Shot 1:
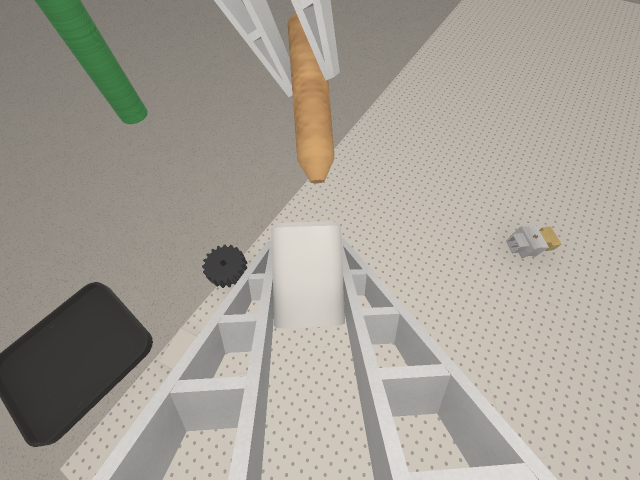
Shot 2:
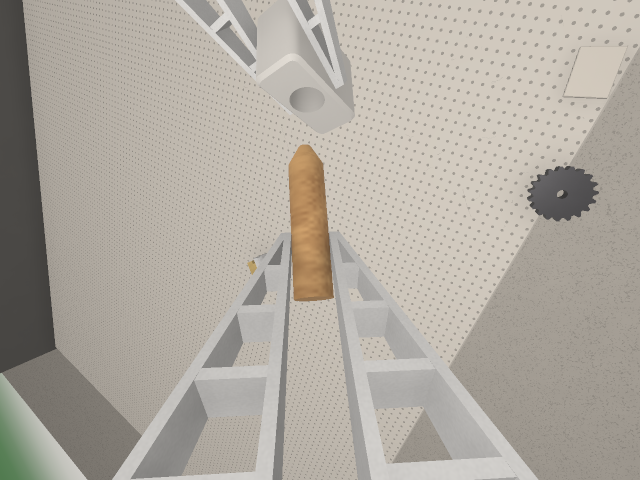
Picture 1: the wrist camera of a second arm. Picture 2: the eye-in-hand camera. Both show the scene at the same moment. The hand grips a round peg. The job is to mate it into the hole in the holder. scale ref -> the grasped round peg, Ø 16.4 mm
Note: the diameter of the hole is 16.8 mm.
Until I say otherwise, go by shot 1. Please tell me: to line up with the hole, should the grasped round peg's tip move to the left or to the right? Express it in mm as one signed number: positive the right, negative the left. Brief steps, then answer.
Leading end at (317, 181), hole at (305, 228)
Gap along the axis ≈ 20.7 mm
Pushed straight in, it lands at (319, 228)
Its miss has a component of 14.1 px to the right
Scale that way ≈ 2.36 px/mm
Offset = 14.1 / 2.36 = 6.0 mm
So: -6.0
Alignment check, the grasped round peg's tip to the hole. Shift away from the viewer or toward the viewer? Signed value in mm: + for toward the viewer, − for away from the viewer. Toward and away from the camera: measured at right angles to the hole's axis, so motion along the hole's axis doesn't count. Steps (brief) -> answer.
Shot 1: leading end at (317, 181), hole at (305, 228)
Shot 2: leading end at (304, 148), hole at (307, 100)
Let g be the gap along the axis, d the offset away from shot 1's camera, and s the offset to the right in shot 1
s ≈ 6.0 mm
In shot 1 it looks 20.1 mm out along the axis: 1.0 g - 0.1 d = 20.1
In shot 2 it looks 20.6 mm out along the axis: 0.76 g + 0.53 d + 0.38 s = 20.6
Solving: g = 20.6 mm, d = 5.0 mm
So: 5.0
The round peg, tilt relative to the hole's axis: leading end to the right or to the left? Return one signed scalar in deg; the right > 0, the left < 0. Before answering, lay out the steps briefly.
Leading end at (317, 181)
50 mm back along its center line: (309, 71)
If it were straight, that would be at (313, 71)
The difference has a component of 3.9 px to the left
At about 2.24 px/mm, that's 3.9 / 2.24 = 1.7 mm
Its rear end leans asin(1.7 / 50) = 2° that way, so its leading end points to the right
So: 2
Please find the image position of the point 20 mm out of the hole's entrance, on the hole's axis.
(303, 180)
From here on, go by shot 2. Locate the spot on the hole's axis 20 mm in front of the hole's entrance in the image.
(308, 137)
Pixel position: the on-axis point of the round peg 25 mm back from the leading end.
(307, 195)
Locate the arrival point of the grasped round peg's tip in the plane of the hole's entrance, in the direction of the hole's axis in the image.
(303, 111)
